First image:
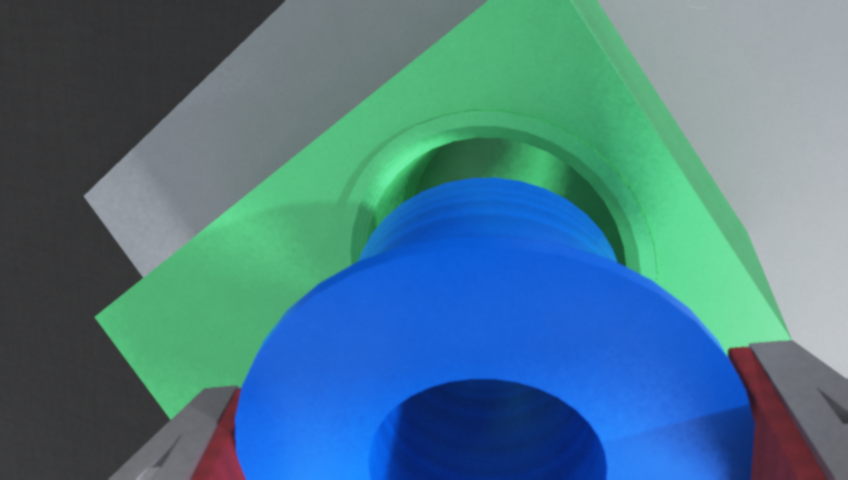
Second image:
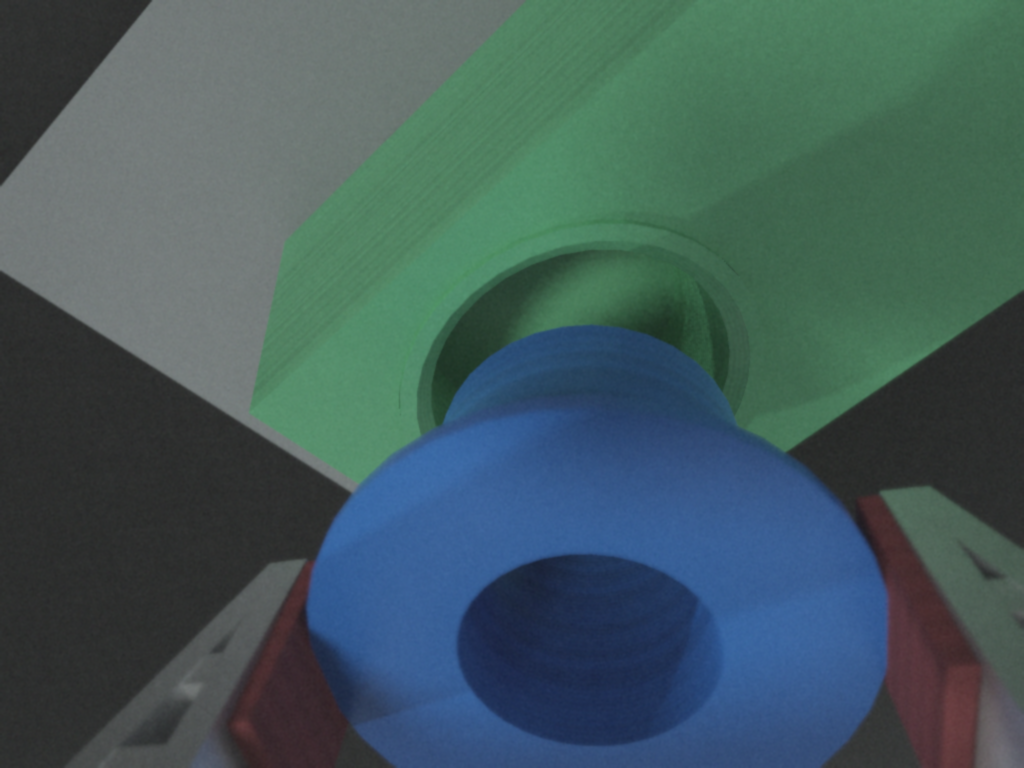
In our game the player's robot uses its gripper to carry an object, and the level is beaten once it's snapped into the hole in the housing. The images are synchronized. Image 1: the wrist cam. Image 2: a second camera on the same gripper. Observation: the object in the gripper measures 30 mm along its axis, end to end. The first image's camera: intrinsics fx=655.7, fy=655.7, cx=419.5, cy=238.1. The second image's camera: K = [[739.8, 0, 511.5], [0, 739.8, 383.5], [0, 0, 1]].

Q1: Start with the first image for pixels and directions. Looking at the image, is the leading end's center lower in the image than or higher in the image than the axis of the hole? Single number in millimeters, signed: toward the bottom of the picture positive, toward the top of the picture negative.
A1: -0.7

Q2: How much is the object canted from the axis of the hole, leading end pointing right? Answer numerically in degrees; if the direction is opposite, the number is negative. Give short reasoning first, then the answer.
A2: Leading end at (485, 300)
20 mm back along its center line: (485, 402)
If it were straight, that would be at (441, 373)
The difference has a component of 43.7 px right
At about 9.22 px/mm, that's 43.7 / 9.22 = 4.7 mm
Its tail end leans asin(4.7 / 20) = 14° that way, so its leading end points left
Answer: -14

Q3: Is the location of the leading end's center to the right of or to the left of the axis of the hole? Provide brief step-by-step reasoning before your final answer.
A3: Leading end at (485, 300), hole at (485, 273)
Gap along the axis ≈ 11.3 mm
Pushed straight in, it lands at (503, 271)
Its miss has a component of 18.3 px right
Scale that way ≈ 6.59 px/mm
Offset = 18.3 / 6.59 = 2.8 mm
Answer: Right

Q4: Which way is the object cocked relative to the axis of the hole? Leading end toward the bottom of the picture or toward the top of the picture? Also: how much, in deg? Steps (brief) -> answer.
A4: Leading end at (485, 300)
20 mm back along its center line: (485, 402)
If it were straight, that would be at (441, 373)
The difference has a component of 25.0 px toward the bottom of the picture
At about 8.22 px/mm, that's 25.0 / 8.22 = 3.0 mm
Its tail end leans asin(3.0 / 20) = 9° that way, so its leading end points toward the top of the picture
Answer: 9° up

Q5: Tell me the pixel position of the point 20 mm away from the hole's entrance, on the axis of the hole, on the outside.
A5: (446, 330)

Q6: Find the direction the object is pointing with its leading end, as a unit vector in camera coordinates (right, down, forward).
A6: [0.09, -0.46, 0.88]

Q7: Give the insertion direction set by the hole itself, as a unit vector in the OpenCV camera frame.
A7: [0.33, -0.30, 0.90]

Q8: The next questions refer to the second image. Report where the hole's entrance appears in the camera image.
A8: (587, 398)

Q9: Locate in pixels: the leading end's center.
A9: (587, 462)

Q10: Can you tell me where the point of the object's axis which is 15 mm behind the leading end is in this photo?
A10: (587, 544)

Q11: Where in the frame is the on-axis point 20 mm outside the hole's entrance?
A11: (631, 505)

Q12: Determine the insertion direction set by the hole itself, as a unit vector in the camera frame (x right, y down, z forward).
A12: [-0.16, -0.57, 0.81]

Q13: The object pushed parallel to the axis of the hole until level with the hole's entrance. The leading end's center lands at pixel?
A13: (566, 406)
